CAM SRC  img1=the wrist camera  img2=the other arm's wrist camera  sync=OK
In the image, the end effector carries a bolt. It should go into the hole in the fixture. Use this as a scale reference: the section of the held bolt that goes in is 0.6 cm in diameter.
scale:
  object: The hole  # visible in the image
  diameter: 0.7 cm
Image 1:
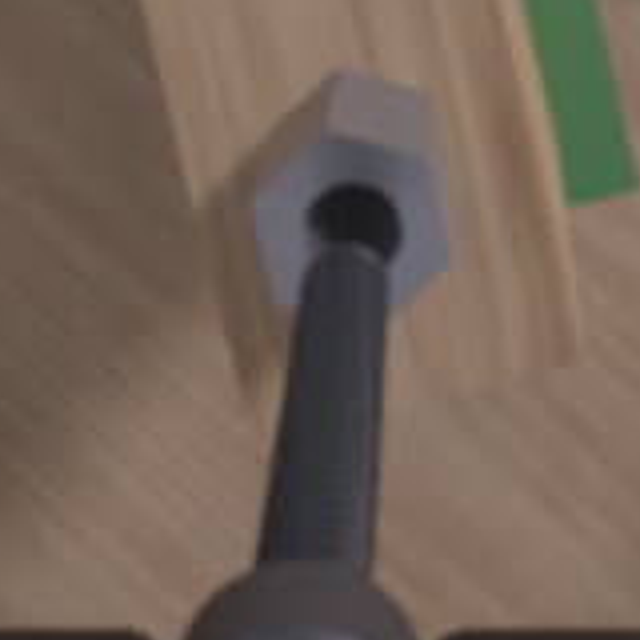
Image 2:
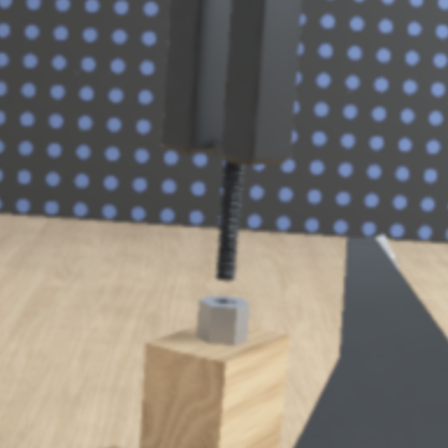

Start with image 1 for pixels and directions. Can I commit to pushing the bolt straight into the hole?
Yes. It's lined up and straight, so slide it straight in.
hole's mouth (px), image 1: [352, 231]
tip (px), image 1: [346, 285]
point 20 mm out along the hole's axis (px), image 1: [331, 404]
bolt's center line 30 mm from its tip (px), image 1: [307, 618]
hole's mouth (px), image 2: [224, 301]
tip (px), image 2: [225, 279]
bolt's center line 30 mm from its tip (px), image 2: [233, 172]
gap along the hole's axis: 6.4 mm
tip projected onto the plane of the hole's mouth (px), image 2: [223, 301]
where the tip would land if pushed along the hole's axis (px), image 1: [352, 237]
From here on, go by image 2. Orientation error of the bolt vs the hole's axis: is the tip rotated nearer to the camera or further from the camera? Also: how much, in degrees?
0°
